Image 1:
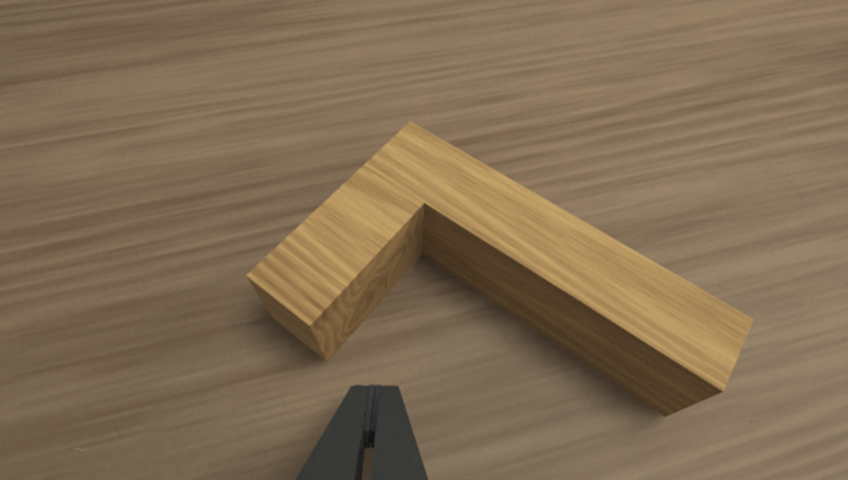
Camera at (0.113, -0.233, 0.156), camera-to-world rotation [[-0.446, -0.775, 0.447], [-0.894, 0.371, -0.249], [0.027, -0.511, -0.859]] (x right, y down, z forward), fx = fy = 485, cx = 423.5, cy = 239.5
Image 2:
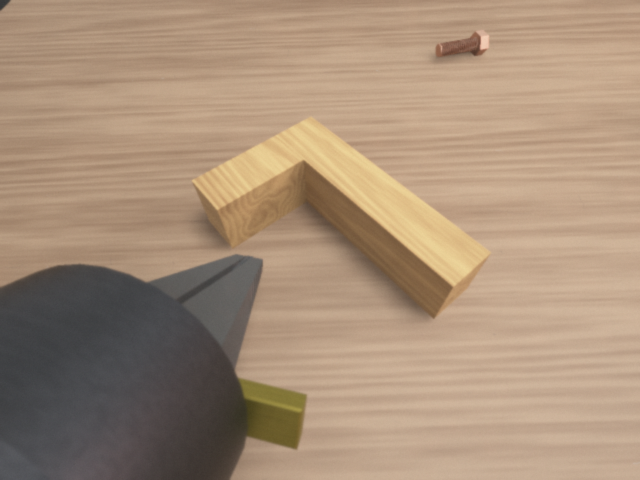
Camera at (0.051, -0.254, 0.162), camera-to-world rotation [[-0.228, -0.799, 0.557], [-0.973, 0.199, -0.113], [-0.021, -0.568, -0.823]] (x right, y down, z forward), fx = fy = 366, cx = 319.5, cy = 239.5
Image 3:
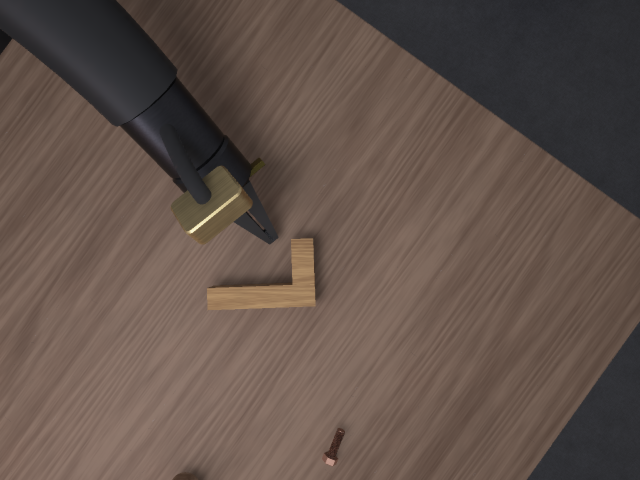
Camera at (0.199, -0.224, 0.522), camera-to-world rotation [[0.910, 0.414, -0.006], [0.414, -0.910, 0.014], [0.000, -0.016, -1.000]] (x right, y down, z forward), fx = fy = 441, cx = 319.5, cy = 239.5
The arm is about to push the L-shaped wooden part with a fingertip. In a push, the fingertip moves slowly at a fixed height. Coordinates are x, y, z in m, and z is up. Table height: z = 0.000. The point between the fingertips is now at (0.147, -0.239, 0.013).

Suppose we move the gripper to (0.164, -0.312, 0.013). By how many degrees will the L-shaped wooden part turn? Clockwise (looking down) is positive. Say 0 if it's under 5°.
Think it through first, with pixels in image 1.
The push goes from (375, 392) to (552, 250).
In image 1, it goes mostly right.
The center of mass is at (476, 261). Projected to the push's height, it's at (475, 266).
The push's line passes below the center of mass.
Pushing right, below the center of mass, turns it counterclockwise.
Answer: -20

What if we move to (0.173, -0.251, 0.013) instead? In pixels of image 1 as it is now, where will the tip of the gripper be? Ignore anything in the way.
(377, 300)

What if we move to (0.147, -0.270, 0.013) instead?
(467, 347)

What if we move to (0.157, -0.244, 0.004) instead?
(378, 363)

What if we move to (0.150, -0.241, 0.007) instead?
(377, 384)

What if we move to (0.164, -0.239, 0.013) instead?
(353, 341)
